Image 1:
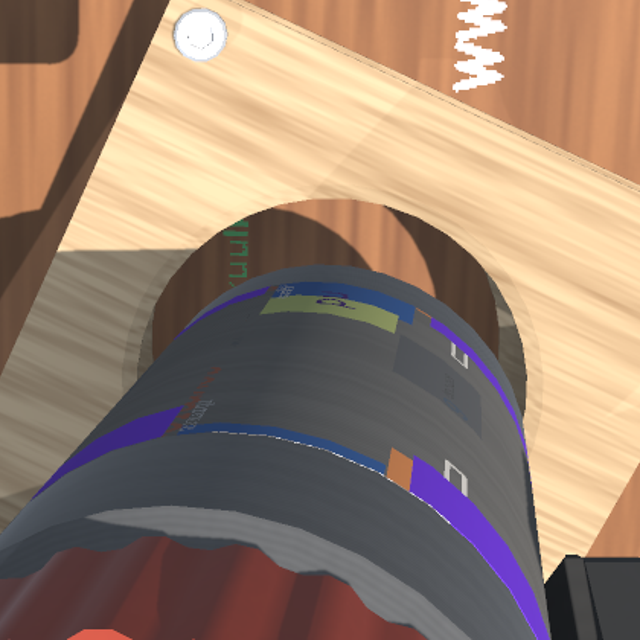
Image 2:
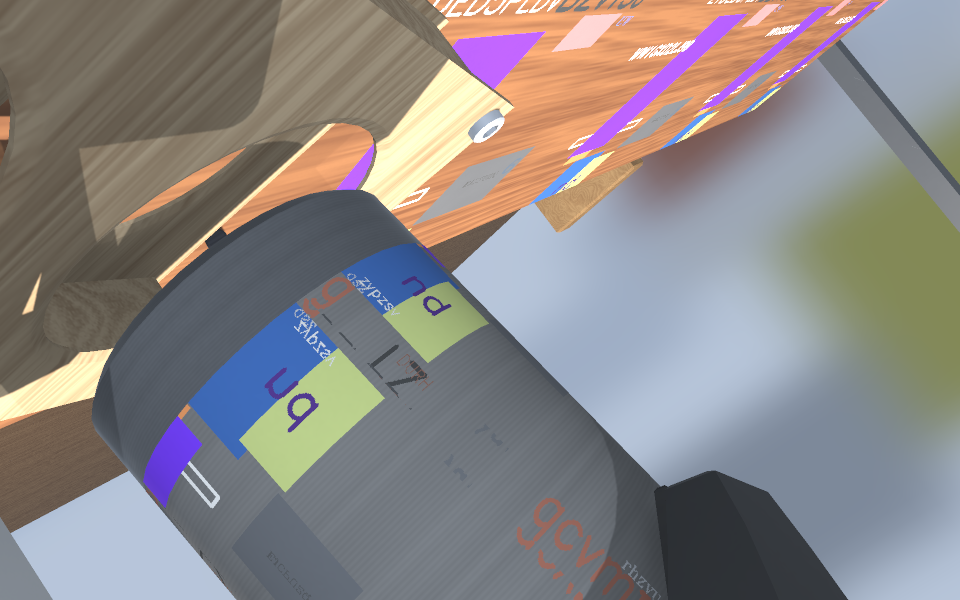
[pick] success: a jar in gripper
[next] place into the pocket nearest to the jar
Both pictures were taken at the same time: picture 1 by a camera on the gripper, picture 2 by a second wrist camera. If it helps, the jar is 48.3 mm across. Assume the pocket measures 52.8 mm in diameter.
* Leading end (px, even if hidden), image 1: (331, 445)
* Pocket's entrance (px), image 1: (329, 390)
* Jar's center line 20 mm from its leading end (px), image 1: (312, 506)
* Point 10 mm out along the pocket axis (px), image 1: (333, 417)
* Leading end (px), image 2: (243, 308)
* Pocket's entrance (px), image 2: (228, 248)
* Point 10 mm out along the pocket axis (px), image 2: (267, 303)
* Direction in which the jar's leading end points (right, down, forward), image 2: [-0.69, -0.70, 0.17]
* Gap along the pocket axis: 9.3 mm
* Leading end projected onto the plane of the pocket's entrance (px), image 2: (206, 255)
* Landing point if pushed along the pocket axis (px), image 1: (328, 419)

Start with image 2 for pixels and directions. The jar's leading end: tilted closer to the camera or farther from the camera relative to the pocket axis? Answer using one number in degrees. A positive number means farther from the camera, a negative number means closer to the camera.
+6

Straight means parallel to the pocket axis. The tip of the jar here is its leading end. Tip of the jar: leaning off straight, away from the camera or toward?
Away

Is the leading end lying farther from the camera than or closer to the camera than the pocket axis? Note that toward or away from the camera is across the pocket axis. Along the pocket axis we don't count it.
Closer

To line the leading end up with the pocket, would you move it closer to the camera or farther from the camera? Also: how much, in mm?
2.6 mm farther

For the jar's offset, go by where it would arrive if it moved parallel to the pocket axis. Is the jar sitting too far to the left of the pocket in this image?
Yes

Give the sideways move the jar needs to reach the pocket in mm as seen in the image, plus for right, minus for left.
+3.2 mm

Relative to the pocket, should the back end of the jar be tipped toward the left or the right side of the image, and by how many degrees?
Toward the left side, 7 degrees

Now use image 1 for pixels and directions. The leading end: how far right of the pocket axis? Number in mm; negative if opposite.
-0.6

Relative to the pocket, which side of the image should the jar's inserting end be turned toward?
Left

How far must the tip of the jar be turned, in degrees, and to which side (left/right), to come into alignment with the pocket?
8 degrees, left

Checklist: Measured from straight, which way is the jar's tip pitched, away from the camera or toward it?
The tip is pitched 3° away from the camera.
